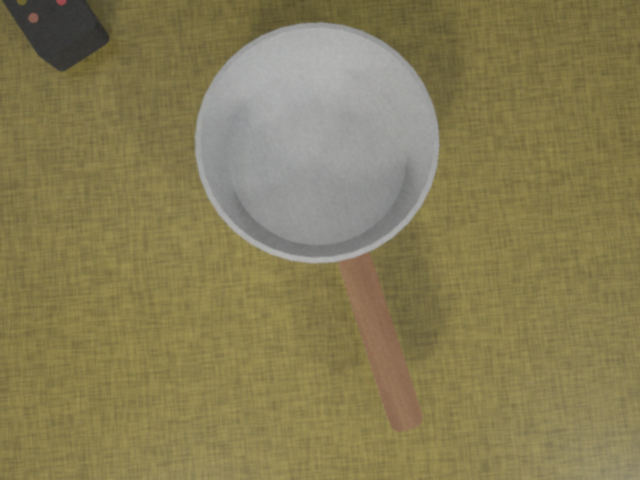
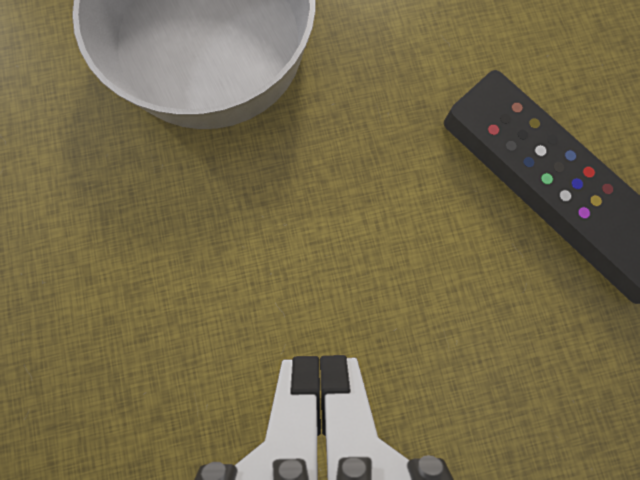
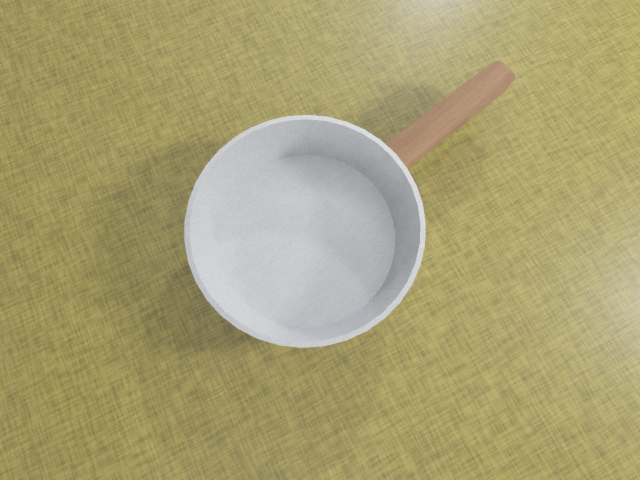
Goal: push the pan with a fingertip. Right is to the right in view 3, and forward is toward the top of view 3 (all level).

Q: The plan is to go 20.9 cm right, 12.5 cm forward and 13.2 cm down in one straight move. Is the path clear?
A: Yes.
